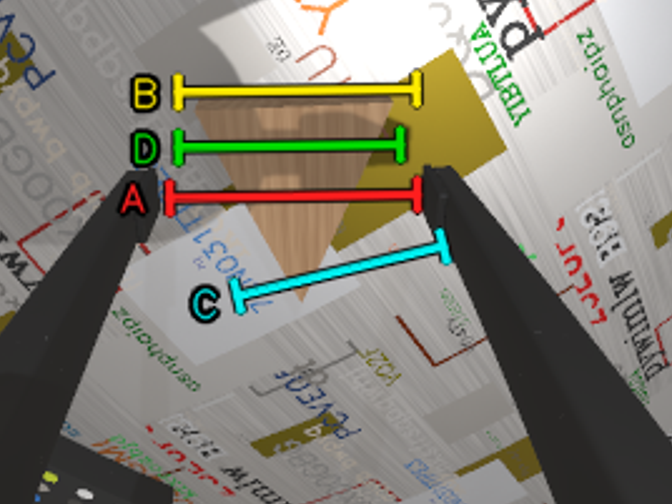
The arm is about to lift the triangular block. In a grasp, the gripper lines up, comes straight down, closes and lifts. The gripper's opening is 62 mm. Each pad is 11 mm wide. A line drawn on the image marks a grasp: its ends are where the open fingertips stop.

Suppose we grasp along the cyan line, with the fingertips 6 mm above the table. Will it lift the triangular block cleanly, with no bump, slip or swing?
Yes.
